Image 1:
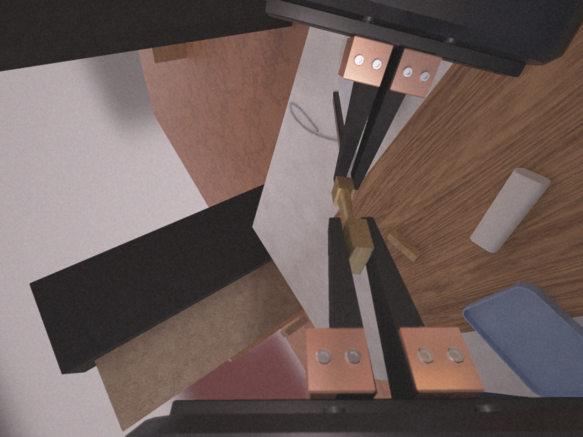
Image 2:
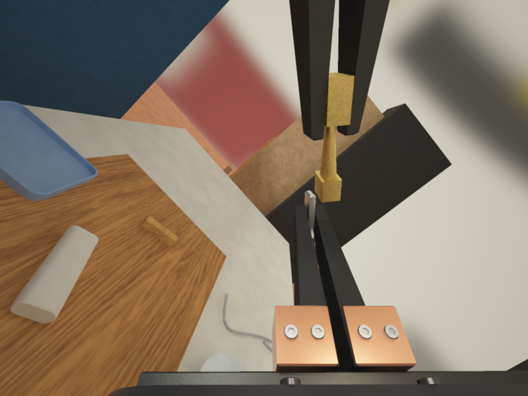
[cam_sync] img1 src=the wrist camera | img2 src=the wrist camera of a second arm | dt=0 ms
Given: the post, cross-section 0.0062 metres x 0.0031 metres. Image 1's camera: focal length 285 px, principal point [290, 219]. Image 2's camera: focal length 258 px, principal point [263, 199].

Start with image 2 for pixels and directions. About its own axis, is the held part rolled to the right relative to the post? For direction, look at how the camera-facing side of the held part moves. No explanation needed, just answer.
no
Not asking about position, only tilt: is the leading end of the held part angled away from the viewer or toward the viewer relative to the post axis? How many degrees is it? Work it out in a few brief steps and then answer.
If it were straight, the held part would be seen about 64° from end-on
It's seen about 61° from end-on
Its tail end leans 64 - 61 = 3° toward the viewer, so its leading end points away from the viewer
Answer: 3 degrees away
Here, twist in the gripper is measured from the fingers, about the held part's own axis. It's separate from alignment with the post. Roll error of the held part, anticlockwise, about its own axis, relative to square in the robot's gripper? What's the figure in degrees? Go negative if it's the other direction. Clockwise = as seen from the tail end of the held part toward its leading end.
-8
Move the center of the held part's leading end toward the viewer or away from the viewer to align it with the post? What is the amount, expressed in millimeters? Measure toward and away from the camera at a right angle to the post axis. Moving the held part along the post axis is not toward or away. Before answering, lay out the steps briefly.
Image 2: leading end at [326, 195], post at [310, 192]
Image 1: leading end at [341, 185], post at [349, 193]
Let g be the gap along the axis, d the offset away from image 2's camera, and s the offset to the right in image 2
s ≈ 7.5 mm
In image 2 it looks -1.1 mm out along the axis: 0.91 g + 0.42 d - 0.01 s = -1.1
In image 1 it looks -3.7 mm across the axis (right is positive): -0.62 d - 0.79 s = -3.7
Solving: g = 0.5 mm, d = -3.6 mm
Answer: 3.6 mm away
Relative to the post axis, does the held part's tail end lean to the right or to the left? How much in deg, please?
1 degree left
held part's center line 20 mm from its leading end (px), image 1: [346, 211]
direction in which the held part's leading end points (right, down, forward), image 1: [0.00, -0.71, 0.70]
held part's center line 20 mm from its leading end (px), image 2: [329, 153]
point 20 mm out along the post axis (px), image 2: [311, 151]
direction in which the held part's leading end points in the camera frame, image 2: [0.08, 0.86, 0.50]
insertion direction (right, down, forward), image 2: [0.05, 0.89, 0.45]
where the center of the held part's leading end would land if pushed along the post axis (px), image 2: [326, 196]
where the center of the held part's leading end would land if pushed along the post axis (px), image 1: [341, 184]
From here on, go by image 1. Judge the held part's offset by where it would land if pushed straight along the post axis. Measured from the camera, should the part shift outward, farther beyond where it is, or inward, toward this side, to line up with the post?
Outward
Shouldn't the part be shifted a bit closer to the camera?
No
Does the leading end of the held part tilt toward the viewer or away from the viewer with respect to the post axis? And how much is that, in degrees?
2 degrees away
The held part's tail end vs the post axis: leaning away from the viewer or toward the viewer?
toward
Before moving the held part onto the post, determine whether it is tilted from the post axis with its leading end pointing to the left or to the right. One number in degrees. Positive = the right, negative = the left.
-3
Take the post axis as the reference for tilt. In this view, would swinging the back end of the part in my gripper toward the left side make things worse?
No
